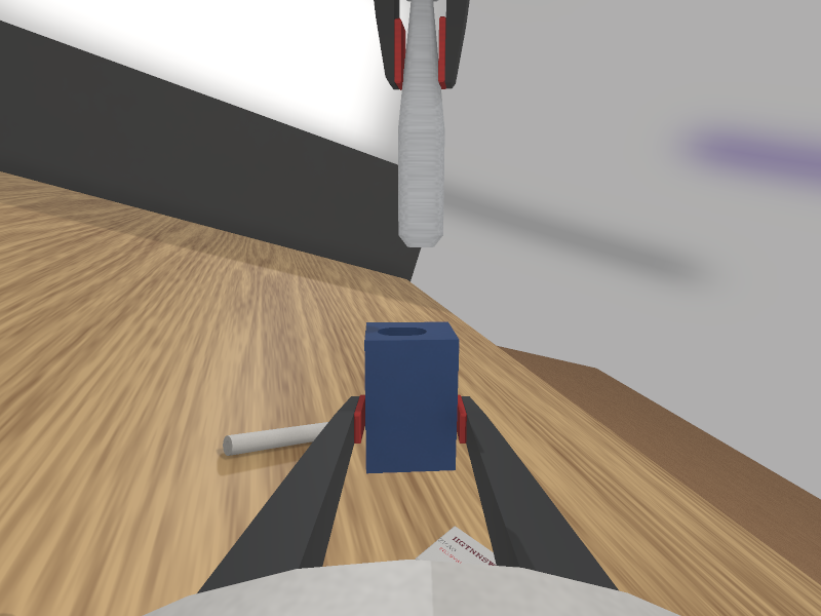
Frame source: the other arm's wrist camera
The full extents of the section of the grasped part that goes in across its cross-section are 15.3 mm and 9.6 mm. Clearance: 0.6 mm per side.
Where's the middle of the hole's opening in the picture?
(402,331)
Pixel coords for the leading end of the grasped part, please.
(420,246)
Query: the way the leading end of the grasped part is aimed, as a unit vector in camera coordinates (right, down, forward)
[0.00, 0.98, 0.20]
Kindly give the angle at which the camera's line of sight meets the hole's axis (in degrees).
75
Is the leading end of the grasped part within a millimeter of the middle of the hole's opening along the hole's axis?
no
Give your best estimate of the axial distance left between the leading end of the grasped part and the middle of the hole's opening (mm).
27.5
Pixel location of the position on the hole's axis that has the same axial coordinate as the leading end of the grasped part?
(402,248)
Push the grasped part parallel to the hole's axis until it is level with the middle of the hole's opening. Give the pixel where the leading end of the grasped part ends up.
(419,324)
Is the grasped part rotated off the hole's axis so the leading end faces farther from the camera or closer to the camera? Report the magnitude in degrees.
0°
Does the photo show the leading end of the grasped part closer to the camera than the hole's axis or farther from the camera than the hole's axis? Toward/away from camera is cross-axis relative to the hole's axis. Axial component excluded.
farther
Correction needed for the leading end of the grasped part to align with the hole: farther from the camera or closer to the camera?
closer
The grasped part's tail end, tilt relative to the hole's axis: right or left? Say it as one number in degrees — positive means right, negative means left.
0
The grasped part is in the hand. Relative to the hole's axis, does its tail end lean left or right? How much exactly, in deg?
0°
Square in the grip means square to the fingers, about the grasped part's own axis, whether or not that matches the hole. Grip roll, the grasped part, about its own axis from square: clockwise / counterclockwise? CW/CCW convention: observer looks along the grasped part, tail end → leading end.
counterclockwise
